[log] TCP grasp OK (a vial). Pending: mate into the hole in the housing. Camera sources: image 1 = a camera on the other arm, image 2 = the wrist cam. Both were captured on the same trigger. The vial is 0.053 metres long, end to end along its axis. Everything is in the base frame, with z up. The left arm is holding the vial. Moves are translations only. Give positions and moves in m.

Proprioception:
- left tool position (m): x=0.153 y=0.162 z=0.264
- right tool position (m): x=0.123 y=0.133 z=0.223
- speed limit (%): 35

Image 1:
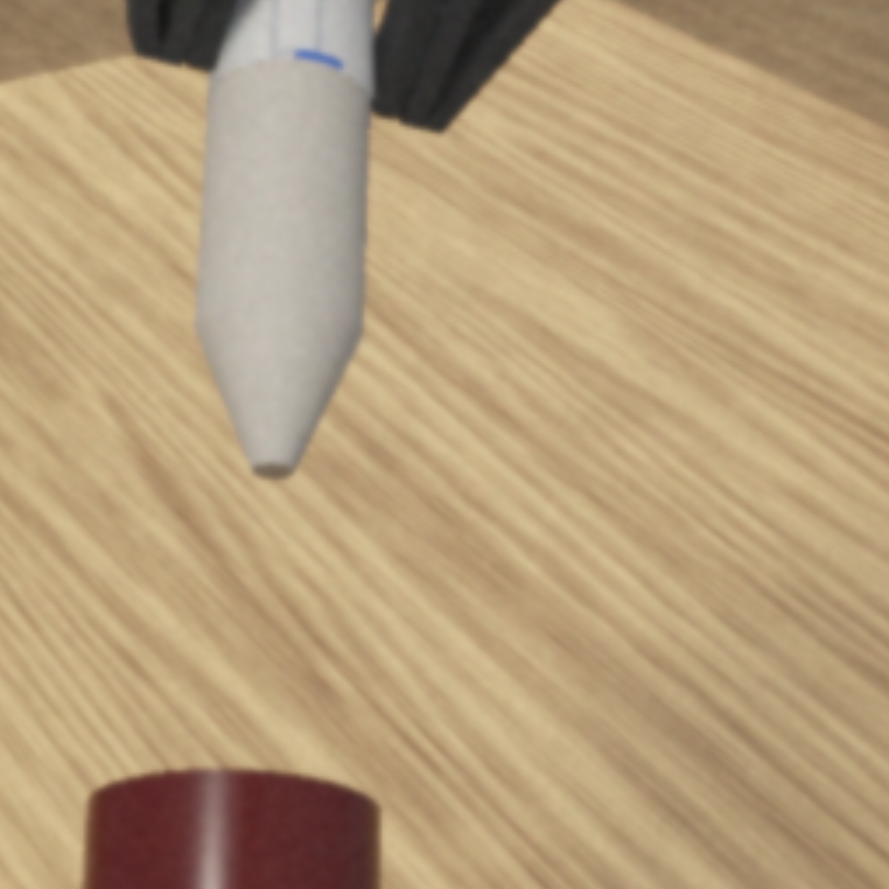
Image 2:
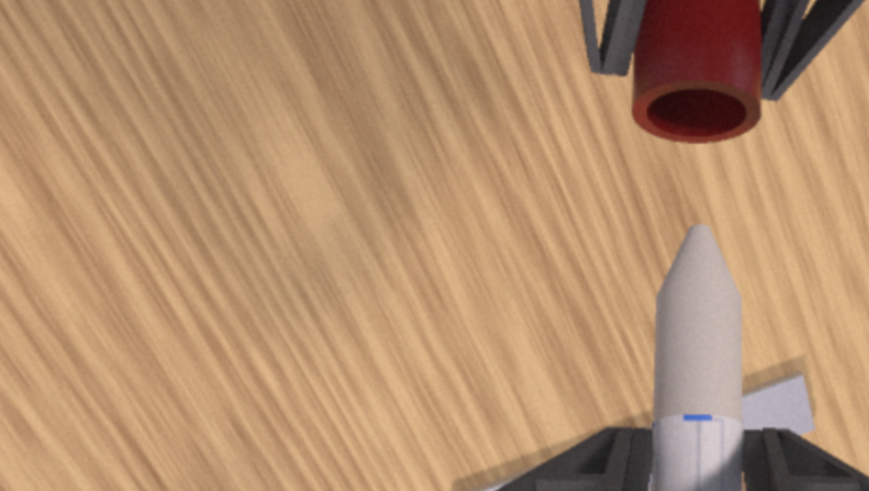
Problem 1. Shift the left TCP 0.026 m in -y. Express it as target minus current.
x=0.000 y=-0.026 z=0.000
